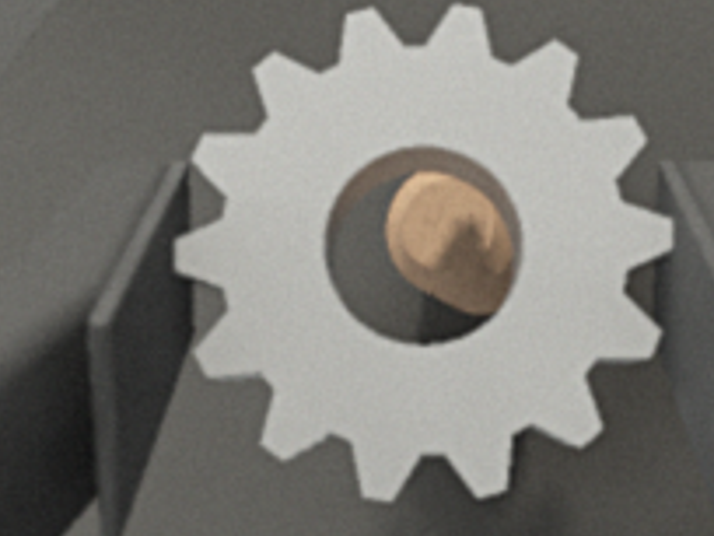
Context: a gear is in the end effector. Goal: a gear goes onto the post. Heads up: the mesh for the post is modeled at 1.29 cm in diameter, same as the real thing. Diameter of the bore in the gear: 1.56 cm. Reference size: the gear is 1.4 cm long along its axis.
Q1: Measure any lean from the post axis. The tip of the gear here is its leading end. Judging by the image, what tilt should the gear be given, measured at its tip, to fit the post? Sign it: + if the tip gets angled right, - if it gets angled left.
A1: 13°

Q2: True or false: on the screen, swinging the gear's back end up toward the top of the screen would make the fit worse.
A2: False

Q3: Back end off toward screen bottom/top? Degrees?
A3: Toward screen bottom, 3°

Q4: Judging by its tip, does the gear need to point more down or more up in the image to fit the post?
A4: down

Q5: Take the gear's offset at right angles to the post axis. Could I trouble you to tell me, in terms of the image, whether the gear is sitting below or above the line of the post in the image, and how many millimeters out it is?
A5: Below, 5 mm

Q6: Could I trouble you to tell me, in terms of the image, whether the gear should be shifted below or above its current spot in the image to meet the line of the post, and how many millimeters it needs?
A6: Above, 5 mm
